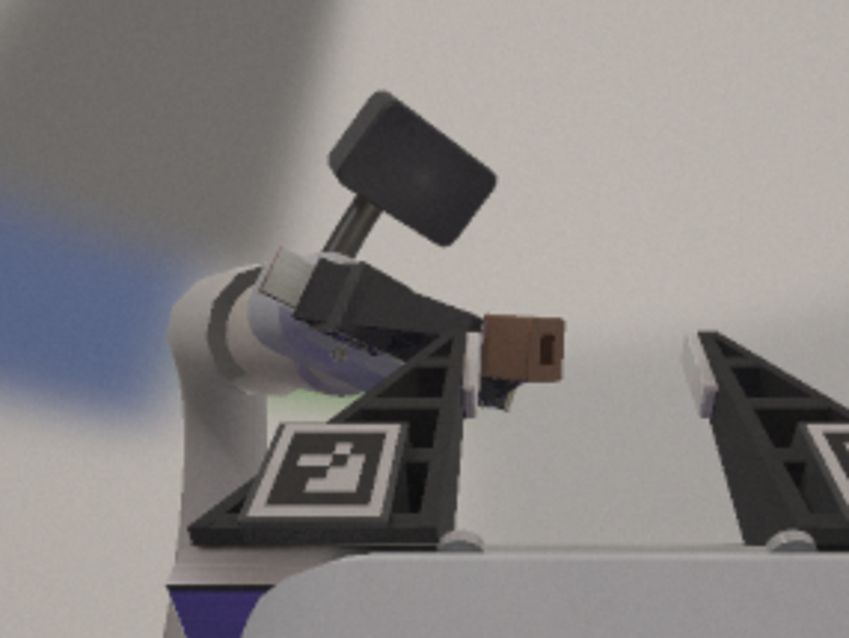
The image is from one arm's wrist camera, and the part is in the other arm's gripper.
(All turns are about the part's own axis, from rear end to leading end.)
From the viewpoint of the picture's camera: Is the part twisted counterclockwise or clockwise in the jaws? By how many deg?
Counterclockwise, 22 degrees
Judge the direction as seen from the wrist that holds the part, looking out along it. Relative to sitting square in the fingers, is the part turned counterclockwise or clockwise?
Clockwise
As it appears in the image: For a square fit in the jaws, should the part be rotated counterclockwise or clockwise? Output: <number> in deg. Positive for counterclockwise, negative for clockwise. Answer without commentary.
-22
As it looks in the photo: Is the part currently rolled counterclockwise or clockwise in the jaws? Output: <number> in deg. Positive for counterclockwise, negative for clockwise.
22
